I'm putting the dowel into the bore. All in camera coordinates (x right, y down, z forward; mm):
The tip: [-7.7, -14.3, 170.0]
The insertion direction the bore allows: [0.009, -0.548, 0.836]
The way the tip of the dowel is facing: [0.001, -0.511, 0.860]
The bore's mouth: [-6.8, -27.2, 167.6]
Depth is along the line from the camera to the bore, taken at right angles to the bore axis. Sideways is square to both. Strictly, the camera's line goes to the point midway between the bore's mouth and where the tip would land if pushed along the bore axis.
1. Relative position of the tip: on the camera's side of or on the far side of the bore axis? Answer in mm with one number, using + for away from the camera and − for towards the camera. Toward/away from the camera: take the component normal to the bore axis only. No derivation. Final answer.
12
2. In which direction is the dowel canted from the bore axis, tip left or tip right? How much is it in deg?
0°
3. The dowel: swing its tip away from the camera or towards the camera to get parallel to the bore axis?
Towards
